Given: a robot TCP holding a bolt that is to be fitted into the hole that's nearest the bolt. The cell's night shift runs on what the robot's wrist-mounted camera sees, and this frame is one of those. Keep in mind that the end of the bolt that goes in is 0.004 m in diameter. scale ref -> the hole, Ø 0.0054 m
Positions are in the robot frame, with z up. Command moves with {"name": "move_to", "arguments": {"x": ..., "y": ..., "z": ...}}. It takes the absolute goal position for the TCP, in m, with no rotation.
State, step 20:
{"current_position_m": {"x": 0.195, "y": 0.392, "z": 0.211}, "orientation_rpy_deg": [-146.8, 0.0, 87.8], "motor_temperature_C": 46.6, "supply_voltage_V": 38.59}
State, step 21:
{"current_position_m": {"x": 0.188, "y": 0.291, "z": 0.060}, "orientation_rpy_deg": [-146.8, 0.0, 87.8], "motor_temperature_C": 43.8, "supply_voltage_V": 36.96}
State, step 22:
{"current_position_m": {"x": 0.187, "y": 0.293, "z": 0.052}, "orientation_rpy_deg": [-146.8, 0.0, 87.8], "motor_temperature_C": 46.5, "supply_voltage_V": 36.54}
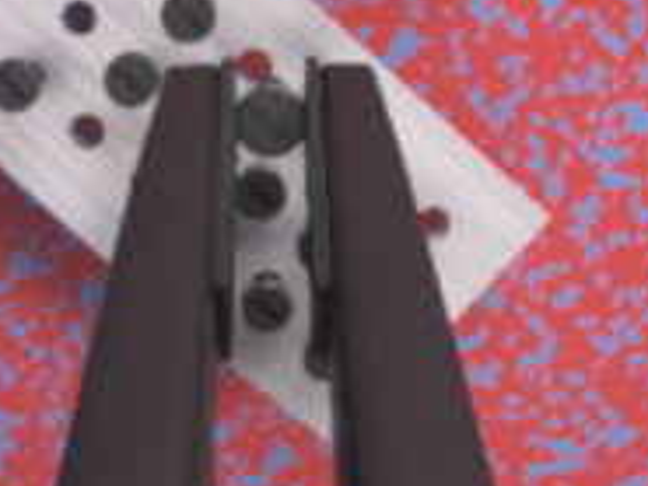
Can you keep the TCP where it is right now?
{"name": "move_to", "arguments": {"x": 0.187, "y": 0.293, "z": 0.052}}
